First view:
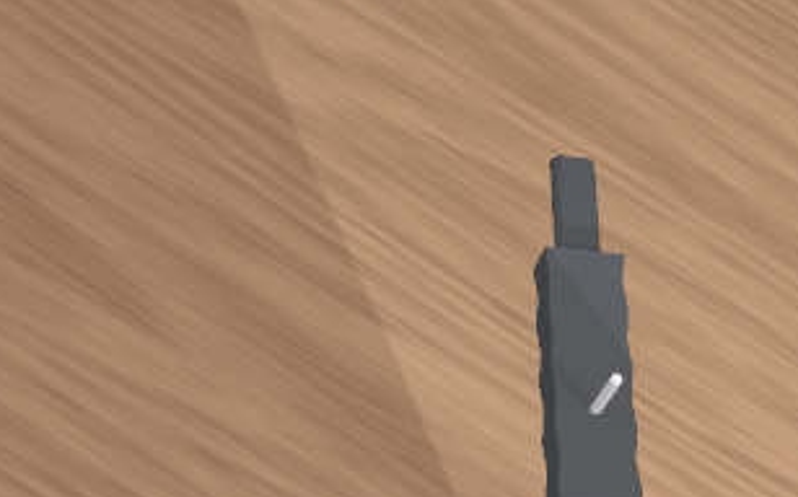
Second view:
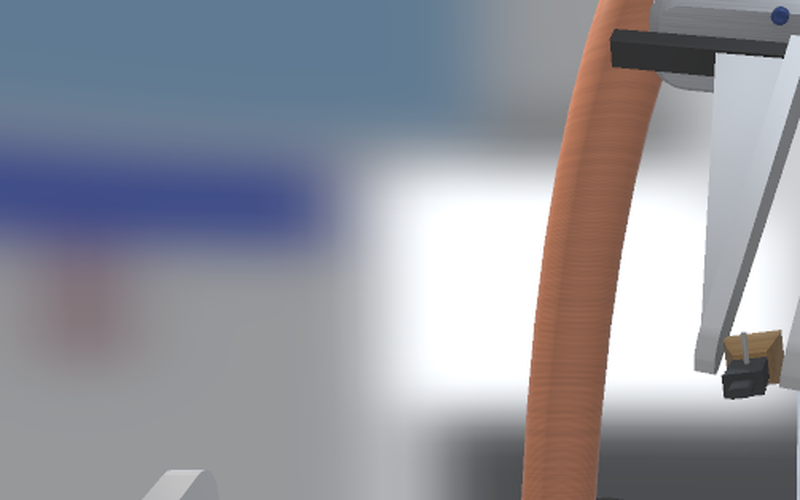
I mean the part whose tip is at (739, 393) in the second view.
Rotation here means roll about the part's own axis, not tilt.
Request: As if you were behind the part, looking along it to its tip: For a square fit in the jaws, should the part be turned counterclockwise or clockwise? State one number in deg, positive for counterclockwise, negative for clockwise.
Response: +17
